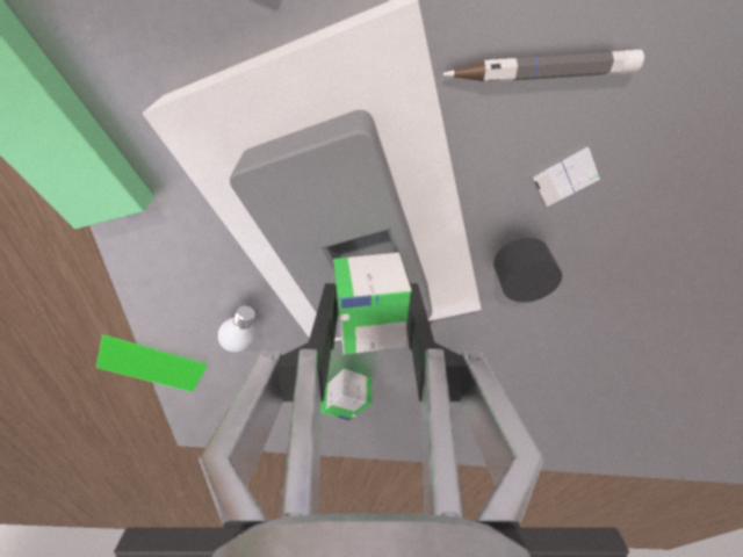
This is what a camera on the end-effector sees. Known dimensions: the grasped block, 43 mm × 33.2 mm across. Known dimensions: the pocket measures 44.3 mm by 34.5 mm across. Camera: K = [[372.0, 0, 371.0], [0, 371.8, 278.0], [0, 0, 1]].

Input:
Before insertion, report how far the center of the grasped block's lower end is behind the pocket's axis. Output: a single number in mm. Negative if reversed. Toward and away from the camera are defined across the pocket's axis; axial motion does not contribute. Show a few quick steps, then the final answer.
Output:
Leading end at x=366, y=285, pocket at x=369, y=270
Gap along the axis ≈ 10.0 mm
Pushed straight in, it lands at x=366, y=272
Its miss has a component of 2.1 px away from the viewer
Scale that way ≈ 1.3 px/mm
Offset = 2.1 / 1.3 = 1.6 mm
Answer: 1.6
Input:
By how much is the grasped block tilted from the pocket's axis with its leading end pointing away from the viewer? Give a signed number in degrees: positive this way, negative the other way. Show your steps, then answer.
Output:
If it were straight, the grasped block would be seen about 45° from end-on
It's seen about 45° from end-on
Its rear end leans 45 - 45 = 0°
Answer: 0
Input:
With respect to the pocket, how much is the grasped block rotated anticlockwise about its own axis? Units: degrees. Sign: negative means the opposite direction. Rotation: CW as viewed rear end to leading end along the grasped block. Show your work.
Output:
Across its leading end, its midline runs from x=337, y=288 to x=395, y=282
Matched to the pocket, that would run from x=339, y=294 to x=393, y=275
So it's rolled about 19° clockwise
Answer: -19
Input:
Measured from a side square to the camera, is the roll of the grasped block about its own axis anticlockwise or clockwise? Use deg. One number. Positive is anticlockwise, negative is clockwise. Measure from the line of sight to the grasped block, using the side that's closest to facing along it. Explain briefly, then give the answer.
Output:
Across its leading end, its midline runs from x=337, y=288 to x=395, y=282
Square to the camera, that would run from x=337, y=291 to x=394, y=279
So it's rolled about 8° clockwise
Answer: -8
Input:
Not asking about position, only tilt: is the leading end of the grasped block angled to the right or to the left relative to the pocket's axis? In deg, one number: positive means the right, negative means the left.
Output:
-9
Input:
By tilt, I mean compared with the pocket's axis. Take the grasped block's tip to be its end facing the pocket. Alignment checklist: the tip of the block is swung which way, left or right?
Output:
left
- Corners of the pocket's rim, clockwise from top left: x=325, y=249, x=387, y=232, x=409, y=289, x=354, y=302
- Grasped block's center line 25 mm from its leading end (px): x=373, y=320
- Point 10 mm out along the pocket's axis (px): x=369, y=283
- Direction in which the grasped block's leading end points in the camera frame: [-0.16, -0.68, 0.72]
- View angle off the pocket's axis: 43 degrees
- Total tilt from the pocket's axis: 9 degrees
